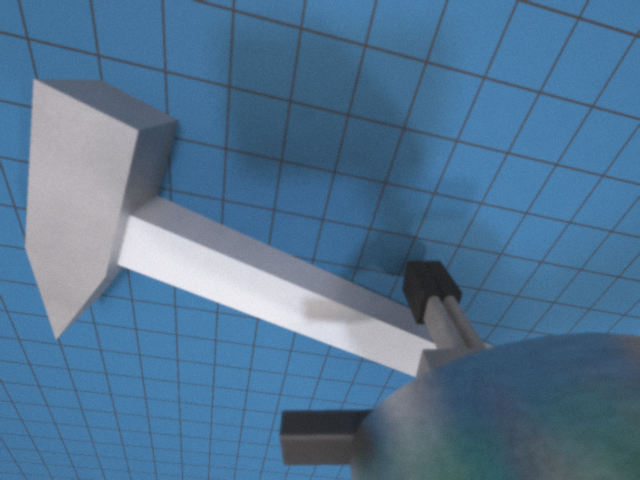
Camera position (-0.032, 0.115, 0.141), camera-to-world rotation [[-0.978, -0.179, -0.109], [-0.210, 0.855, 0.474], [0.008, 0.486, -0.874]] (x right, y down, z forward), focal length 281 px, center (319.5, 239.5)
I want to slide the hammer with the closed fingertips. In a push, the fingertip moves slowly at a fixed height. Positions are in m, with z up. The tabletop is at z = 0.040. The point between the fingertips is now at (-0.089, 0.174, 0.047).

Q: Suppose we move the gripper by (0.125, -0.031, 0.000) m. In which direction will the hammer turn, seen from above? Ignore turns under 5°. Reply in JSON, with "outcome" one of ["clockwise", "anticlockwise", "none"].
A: {"outcome": "anticlockwise"}

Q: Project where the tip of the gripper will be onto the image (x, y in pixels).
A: (87, 132)
